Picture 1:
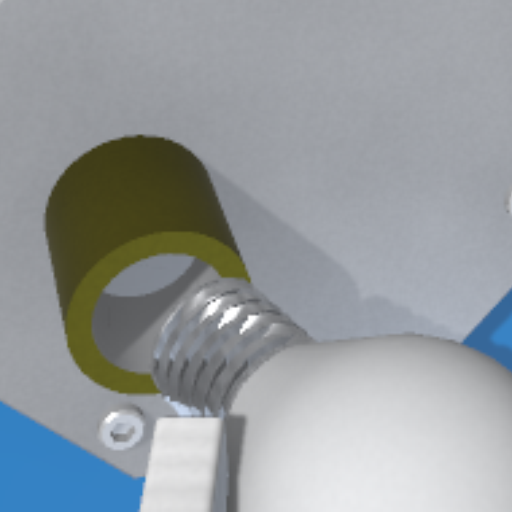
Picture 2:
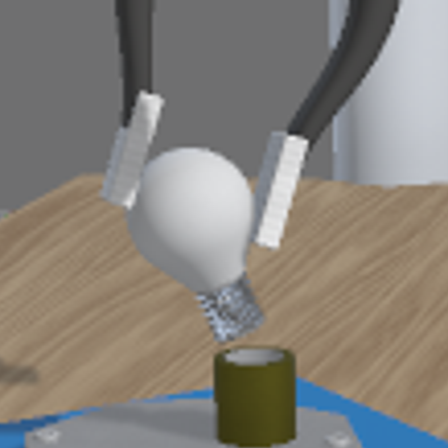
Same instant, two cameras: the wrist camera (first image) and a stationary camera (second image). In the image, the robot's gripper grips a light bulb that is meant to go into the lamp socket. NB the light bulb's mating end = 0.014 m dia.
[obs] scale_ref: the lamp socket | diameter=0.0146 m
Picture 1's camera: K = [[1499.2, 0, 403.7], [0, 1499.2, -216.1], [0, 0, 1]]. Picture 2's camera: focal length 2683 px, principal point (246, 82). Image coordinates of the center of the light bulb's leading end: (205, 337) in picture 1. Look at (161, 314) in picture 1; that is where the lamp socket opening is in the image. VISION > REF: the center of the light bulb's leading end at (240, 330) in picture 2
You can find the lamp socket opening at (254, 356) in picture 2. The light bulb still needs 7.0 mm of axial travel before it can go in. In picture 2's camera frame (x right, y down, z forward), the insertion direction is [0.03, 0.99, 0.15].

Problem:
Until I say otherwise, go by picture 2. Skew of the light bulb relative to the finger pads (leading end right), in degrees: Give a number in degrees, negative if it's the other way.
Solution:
39.8
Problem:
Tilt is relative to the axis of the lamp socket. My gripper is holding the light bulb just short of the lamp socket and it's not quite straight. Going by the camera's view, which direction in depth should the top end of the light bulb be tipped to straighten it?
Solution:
Away from the camera
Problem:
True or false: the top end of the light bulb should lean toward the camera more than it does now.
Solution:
False
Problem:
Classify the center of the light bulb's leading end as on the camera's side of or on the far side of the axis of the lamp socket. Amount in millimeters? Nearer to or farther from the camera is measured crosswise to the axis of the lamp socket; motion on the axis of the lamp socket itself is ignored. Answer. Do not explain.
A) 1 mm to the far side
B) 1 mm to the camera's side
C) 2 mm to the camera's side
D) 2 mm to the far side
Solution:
C
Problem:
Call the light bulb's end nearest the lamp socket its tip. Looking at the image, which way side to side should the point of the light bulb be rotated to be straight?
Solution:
Left
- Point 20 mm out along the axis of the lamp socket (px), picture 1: (198, 441)
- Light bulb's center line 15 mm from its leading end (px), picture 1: (290, 416)
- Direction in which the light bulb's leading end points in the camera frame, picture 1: [-0.64, -0.24, 0.73]
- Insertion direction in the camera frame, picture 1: [-0.32, -0.28, 0.90]
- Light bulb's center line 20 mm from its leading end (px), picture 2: (209, 257)
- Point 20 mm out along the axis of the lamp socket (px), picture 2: (251, 276)
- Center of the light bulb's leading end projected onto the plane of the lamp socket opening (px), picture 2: (241, 358)
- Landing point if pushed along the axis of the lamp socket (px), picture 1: (191, 296)
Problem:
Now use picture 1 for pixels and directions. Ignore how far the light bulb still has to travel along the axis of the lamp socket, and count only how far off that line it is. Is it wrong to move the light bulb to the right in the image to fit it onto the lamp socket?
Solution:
Yes
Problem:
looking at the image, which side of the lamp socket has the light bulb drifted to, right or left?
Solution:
right
